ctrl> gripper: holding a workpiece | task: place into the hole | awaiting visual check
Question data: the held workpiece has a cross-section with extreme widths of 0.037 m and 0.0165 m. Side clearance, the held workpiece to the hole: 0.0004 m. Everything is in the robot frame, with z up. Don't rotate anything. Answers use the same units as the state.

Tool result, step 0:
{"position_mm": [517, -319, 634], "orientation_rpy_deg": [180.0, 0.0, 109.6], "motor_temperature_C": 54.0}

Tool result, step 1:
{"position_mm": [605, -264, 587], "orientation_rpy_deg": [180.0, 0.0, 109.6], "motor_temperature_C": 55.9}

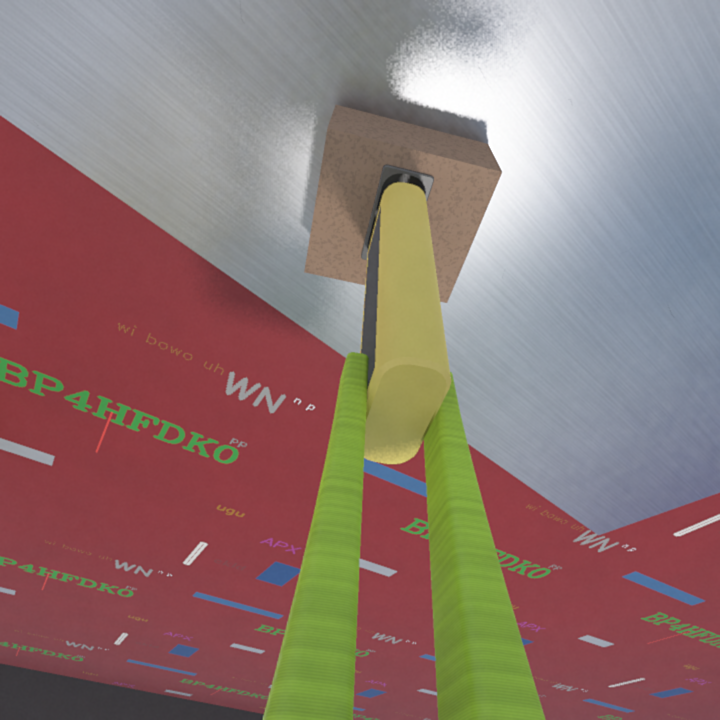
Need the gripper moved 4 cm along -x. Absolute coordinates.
[565, -264, 587]
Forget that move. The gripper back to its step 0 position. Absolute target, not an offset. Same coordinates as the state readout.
[517, -319, 634]
